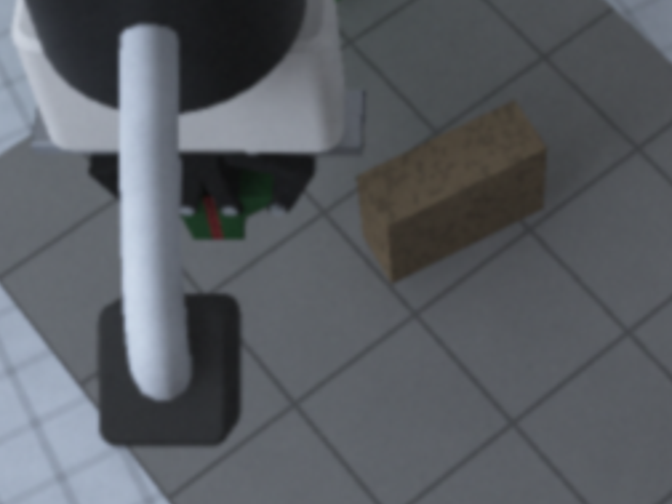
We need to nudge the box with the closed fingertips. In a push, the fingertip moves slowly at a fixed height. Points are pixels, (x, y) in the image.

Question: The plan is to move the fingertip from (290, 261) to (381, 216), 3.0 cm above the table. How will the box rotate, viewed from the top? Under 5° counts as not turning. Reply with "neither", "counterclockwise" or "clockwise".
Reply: neither
